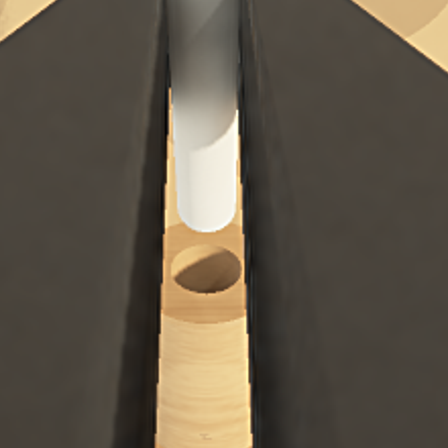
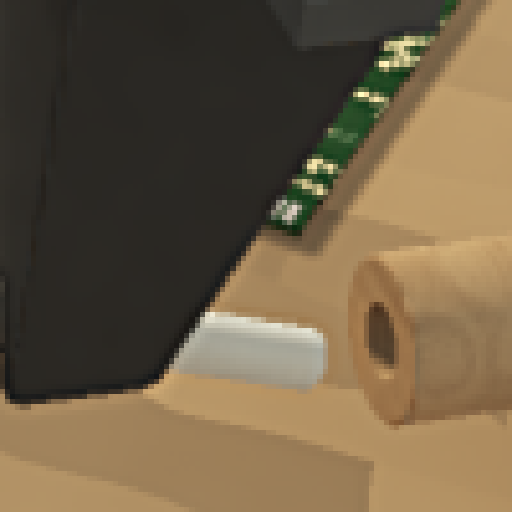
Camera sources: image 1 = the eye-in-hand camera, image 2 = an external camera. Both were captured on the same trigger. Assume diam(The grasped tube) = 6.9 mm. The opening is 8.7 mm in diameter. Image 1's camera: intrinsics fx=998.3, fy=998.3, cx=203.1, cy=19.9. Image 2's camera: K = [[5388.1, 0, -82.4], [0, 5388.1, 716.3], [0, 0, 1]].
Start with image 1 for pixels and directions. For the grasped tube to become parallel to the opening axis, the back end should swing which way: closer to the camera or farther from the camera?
farther

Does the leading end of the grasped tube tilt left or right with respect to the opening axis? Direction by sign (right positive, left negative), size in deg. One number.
1

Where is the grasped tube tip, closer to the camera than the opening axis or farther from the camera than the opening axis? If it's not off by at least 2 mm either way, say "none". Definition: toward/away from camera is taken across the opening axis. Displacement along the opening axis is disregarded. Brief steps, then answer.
Image 1: leading end at (206, 206), opening at (206, 268)
Image 2: leading end at (307, 360), opening at (381, 340)
Let g be the gap along the axis, d the offset away from image 1's camera, and s the offset to the right in image 1
s ≈ 0.0 mm
In image 1 it looks 7.2 mm out along the axis: 0.75 g + 0.67 d = 7.2
In image 2 it looks 0.9 mm across the axis (down is positive): 0.72 d - 0.69 s = 0.9
Solving: g = 8.5 mm, d = 1.2 mm
=> none
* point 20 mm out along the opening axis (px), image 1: (206, 132)
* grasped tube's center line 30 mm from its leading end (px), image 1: (203, 42)
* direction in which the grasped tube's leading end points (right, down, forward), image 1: [0.01, 0.67, 0.75]
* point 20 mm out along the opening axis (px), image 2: (211, 366)
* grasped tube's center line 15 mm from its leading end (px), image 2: (195, 342)
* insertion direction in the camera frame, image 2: [0.95, -0.16, 0.29]
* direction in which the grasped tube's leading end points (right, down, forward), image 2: [0.85, 0.09, 0.52]
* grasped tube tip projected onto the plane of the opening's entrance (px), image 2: (379, 349)
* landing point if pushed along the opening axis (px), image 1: (206, 261)

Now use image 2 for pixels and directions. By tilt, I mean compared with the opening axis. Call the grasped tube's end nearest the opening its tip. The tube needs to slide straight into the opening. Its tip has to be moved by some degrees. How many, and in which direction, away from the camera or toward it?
15 degrees, toward the camera.
